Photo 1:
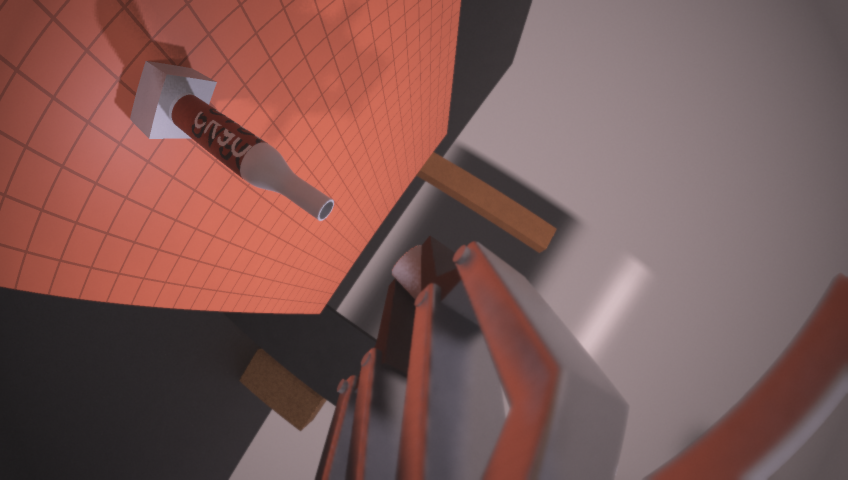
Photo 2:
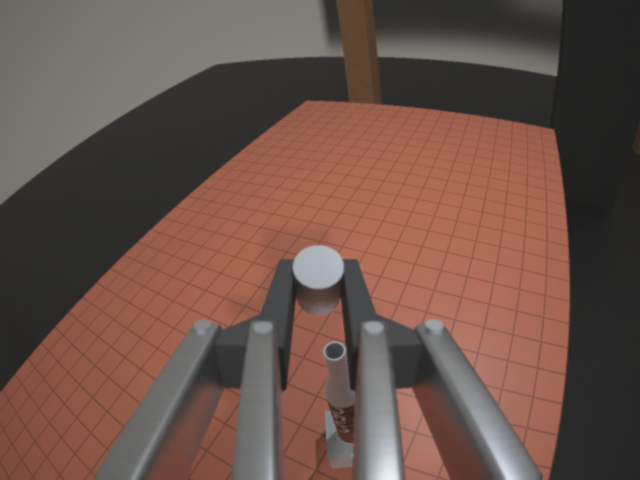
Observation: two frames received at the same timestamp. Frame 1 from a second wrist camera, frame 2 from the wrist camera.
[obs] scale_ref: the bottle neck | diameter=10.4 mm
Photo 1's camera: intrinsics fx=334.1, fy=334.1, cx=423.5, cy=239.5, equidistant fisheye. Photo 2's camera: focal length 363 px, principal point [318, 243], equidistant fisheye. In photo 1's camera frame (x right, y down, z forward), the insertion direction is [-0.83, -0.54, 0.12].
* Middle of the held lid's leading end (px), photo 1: [407, 260]
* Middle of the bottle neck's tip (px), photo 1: [326, 210]
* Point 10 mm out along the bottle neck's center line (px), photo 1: [345, 223]
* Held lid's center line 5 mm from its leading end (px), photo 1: [416, 269]
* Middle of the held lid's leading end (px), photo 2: [318, 296]
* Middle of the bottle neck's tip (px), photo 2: [334, 350]
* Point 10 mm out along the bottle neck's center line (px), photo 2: [331, 338]
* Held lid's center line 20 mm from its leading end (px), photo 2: [318, 268]
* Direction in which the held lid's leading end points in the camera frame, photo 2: [0.00, 0.57, 0.82]
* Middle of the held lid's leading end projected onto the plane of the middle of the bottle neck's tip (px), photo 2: [330, 351]
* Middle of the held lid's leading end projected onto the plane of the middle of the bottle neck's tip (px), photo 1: [327, 207]

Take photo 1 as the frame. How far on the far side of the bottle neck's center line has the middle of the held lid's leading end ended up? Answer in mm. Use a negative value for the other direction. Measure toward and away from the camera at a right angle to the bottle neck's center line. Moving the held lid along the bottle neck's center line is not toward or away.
-0.6

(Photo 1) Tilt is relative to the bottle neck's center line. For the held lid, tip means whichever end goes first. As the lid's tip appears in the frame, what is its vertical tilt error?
Tip tilted up

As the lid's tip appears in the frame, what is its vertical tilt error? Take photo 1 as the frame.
Tip tilted up

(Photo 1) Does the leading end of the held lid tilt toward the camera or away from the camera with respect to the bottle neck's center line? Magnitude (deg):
Away, 9.5°

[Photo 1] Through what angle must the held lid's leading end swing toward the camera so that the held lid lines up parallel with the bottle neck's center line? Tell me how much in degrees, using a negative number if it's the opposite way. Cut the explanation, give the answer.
+9.5

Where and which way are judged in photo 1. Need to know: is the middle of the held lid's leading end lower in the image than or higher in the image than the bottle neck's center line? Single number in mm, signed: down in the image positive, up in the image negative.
-1.5
